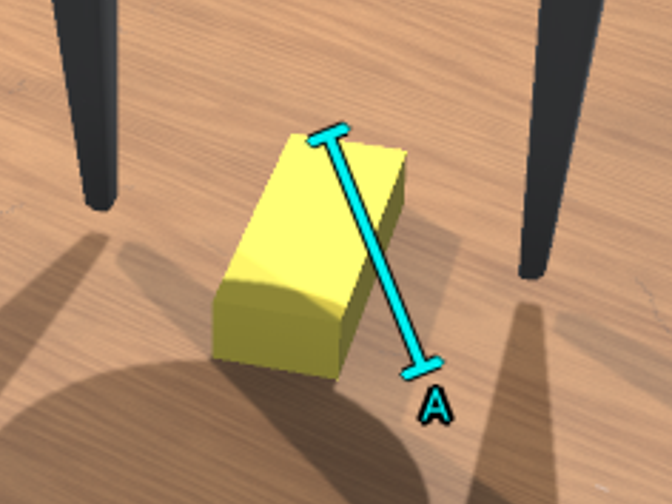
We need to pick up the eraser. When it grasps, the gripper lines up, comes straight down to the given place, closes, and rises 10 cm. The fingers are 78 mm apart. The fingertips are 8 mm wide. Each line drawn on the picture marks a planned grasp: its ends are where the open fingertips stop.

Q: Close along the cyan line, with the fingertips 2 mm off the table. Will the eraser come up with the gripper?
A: No
